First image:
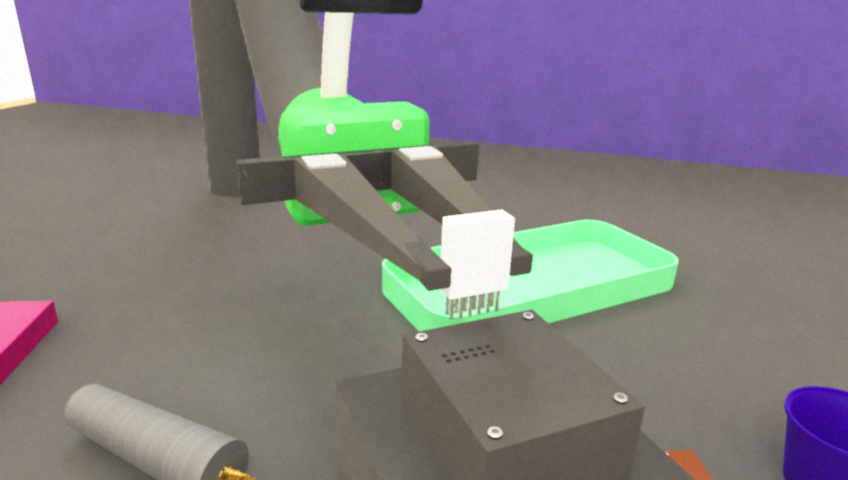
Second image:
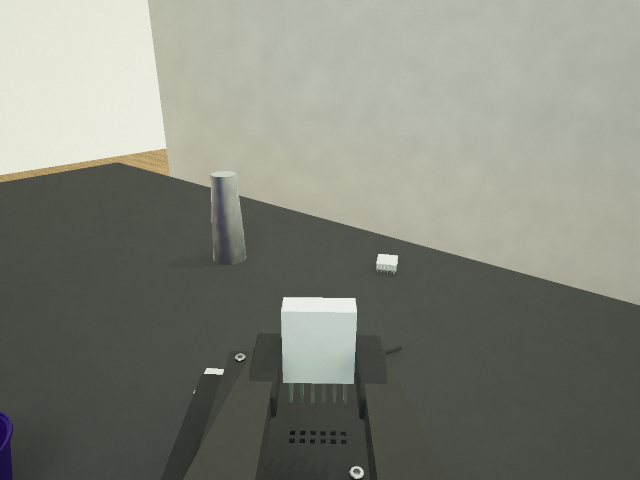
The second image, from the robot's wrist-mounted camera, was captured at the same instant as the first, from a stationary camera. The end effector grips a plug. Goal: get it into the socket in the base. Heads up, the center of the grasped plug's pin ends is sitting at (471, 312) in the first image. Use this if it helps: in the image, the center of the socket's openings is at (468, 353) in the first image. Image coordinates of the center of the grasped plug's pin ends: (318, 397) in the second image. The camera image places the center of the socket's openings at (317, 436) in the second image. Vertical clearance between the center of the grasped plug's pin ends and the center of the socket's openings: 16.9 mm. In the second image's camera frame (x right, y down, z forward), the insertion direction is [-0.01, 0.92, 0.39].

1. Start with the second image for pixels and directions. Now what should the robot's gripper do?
It's lined up and straight, so guide it straight in.
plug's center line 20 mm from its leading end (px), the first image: (475, 260)
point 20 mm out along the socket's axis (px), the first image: (472, 304)
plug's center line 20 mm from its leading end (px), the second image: (318, 347)
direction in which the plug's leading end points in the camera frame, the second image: [0.00, 0.92, 0.38]
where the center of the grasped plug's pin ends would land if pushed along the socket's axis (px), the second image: (317, 436)
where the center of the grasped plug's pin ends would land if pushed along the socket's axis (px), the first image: (468, 353)
